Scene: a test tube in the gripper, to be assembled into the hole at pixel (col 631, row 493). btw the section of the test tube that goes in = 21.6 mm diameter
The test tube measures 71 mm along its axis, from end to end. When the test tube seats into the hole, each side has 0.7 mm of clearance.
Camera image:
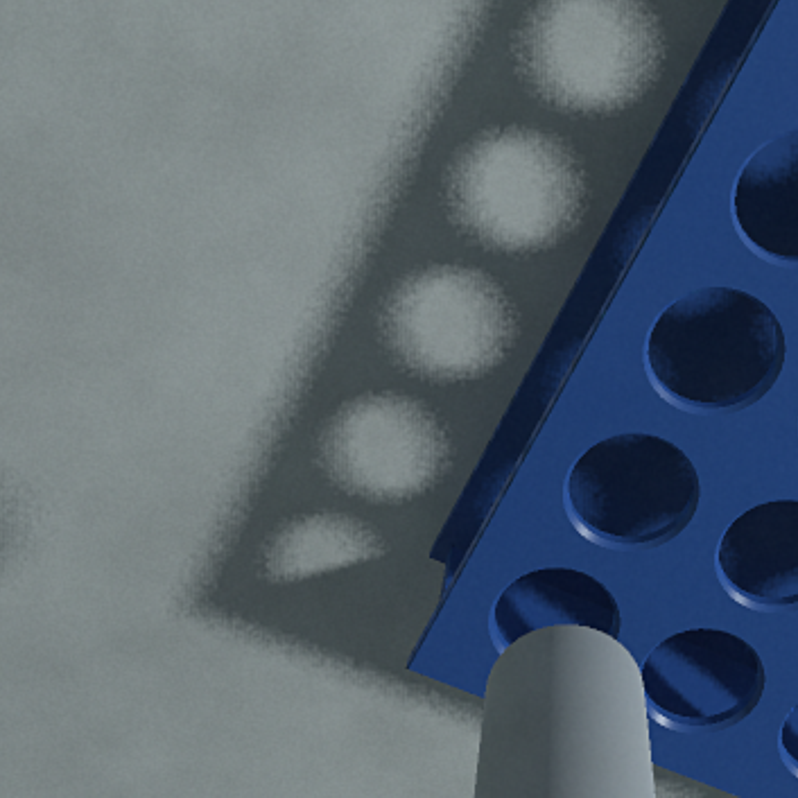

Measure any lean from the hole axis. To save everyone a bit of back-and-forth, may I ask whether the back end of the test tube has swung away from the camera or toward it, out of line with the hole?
Toward
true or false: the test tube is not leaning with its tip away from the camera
false
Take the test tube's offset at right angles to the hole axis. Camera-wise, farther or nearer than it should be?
Nearer
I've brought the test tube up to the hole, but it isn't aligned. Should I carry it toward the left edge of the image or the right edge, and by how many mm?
The right edge, 11 mm
